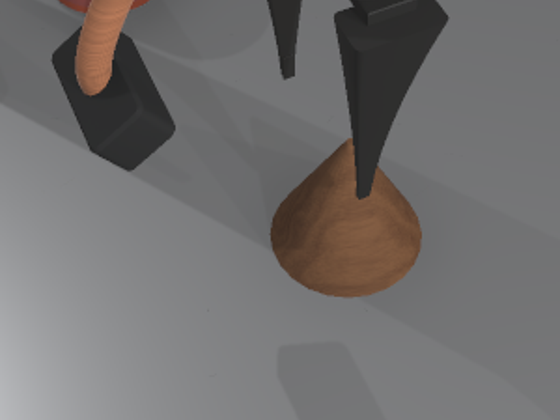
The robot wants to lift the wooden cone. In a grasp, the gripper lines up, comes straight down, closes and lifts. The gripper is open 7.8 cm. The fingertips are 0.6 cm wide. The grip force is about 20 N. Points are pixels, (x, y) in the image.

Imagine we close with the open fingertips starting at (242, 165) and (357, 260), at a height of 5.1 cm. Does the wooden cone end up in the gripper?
No
